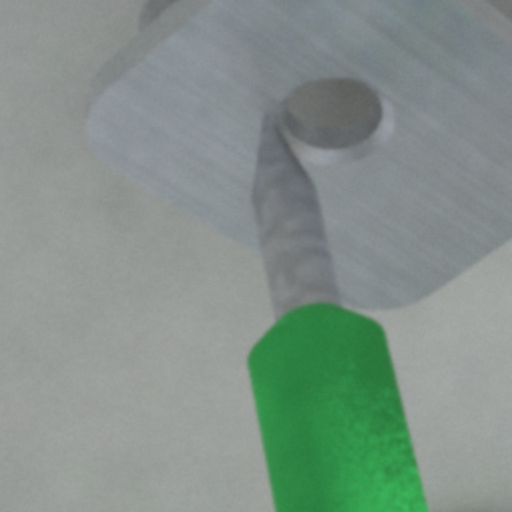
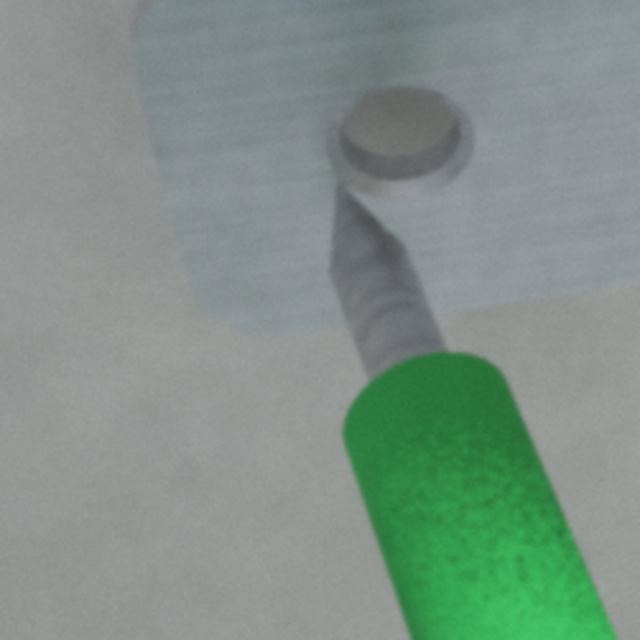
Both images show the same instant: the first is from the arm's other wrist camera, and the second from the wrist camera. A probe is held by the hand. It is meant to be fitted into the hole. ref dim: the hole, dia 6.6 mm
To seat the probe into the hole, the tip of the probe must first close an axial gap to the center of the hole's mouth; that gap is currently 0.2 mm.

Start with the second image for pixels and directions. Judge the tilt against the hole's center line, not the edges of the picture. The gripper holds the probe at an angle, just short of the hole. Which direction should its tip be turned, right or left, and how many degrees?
Right, 12 degrees
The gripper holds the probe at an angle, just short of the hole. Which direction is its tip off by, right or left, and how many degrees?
Left, 12 degrees
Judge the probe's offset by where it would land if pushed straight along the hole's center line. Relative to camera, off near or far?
Far
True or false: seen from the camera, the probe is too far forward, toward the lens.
False
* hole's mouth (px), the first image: [334, 122]
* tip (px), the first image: [267, 118]
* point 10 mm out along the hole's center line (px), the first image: [342, 231]
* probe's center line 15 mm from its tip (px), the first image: [308, 308]
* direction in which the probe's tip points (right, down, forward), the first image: [-0.25, -0.79, 0.56]
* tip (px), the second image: [340, 191]
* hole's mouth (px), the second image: [401, 143]
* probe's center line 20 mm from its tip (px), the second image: [438, 444]
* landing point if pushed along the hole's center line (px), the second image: [340, 188]
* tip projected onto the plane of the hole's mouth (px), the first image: [267, 116]
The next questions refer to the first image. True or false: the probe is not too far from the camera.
True
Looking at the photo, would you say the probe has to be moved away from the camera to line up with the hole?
Yes
